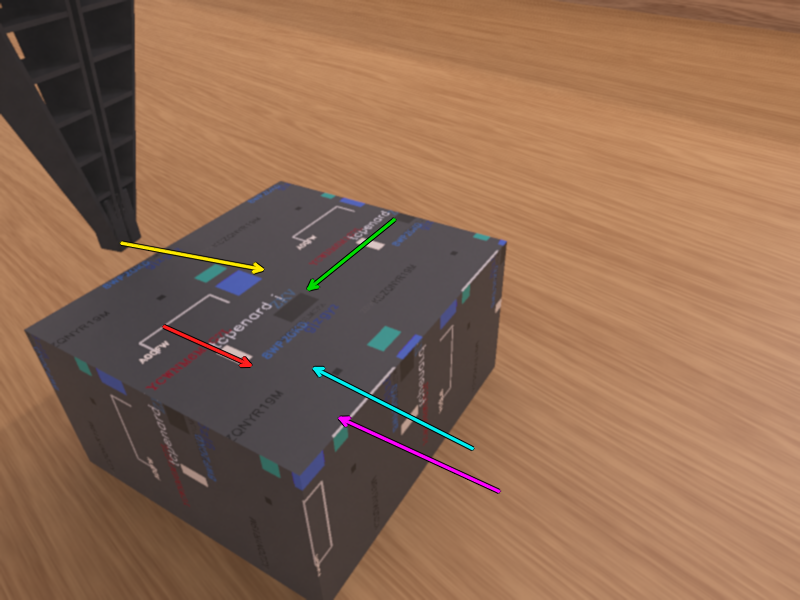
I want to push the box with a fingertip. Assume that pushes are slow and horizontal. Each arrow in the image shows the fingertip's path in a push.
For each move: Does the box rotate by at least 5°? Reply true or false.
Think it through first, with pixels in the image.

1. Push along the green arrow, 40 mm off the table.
Center of mass: [298, 351]
Path: [394, 219] to [309, 288]
Looking along the push, its line passes 16 mm right of the center of mass.
Pushing on the right turns it counterclockwise.
Answer: true
